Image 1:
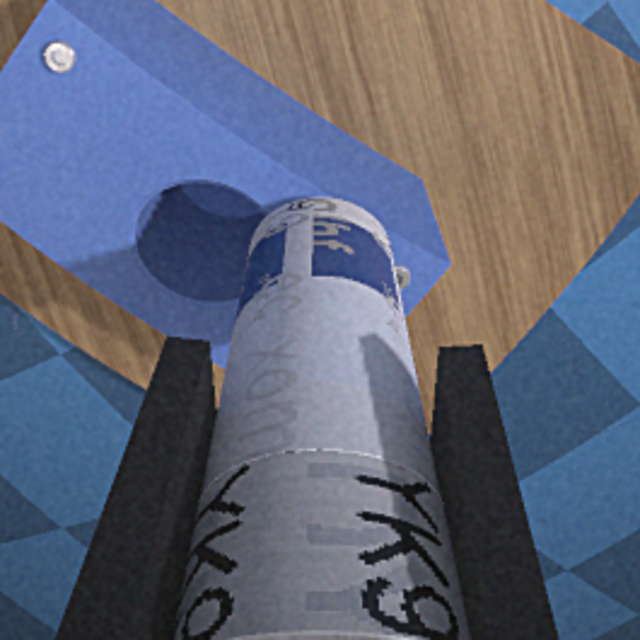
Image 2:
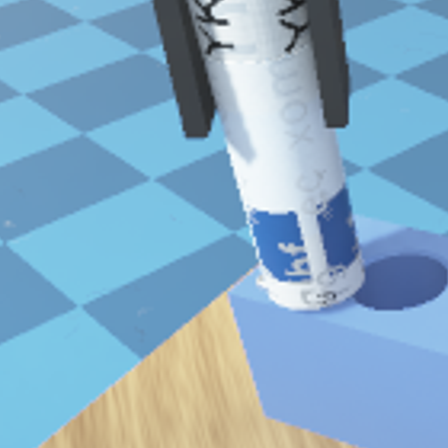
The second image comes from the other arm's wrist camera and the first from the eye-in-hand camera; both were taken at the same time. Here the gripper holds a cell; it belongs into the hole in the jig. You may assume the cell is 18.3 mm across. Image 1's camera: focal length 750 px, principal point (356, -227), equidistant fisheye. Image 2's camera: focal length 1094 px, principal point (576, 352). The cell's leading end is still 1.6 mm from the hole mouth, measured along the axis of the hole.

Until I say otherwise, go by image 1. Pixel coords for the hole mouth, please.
(203, 247)
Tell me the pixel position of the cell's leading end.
(320, 256)
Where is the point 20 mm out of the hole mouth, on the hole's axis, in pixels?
(177, 326)
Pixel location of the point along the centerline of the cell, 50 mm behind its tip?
(321, 544)
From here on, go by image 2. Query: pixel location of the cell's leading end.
(316, 282)
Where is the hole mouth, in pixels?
(399, 278)
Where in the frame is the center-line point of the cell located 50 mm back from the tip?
(255, 26)
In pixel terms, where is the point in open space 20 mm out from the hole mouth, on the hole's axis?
(383, 187)
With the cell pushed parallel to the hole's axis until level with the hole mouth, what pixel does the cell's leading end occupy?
(318, 289)
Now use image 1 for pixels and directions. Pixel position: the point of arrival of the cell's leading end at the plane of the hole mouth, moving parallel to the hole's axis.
(320, 251)
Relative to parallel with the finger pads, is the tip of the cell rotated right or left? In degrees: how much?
Left, 2.1°
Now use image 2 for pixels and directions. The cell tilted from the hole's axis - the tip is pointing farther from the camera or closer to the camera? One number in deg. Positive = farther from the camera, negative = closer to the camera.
0.0
